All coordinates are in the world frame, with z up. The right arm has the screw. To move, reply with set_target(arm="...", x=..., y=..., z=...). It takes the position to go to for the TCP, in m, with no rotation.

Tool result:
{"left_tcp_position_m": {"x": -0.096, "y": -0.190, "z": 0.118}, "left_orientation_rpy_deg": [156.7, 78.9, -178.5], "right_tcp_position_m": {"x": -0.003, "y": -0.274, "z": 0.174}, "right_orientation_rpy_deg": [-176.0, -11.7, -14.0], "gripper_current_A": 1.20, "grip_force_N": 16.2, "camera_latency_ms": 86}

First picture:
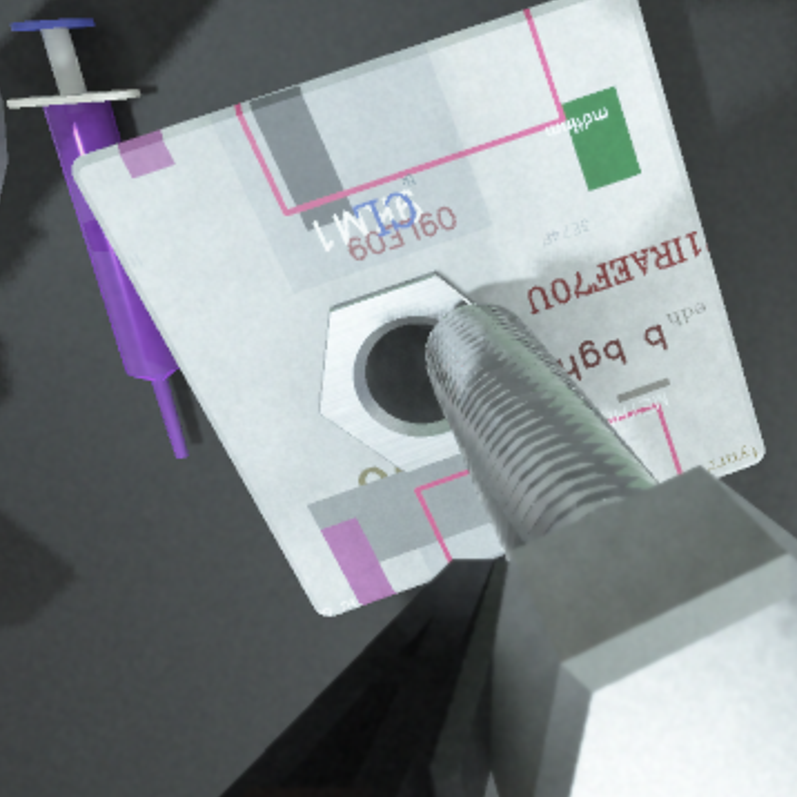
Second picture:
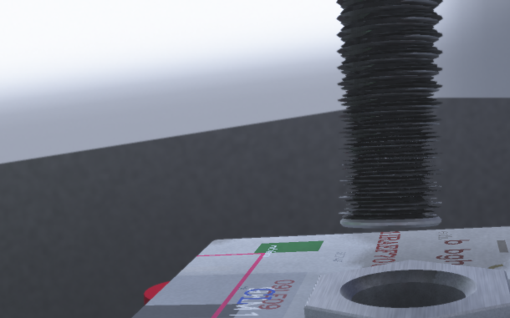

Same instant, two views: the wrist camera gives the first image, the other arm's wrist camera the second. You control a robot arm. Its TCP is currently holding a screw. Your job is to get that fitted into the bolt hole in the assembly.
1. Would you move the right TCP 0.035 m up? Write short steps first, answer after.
Now at {"x": -0.003, "y": -0.274, "z": 0.174}
Move by {"x": 0.000, "y": 0.000, "z": 0.035}
x: -0.003 + 0.000 = -0.003
y: -0.274 + 0.000 = -0.274
z: 0.174 + 0.035 = 0.209
Answer: set_target(arm="right", x=-0.003, y=-0.274, z=0.209)
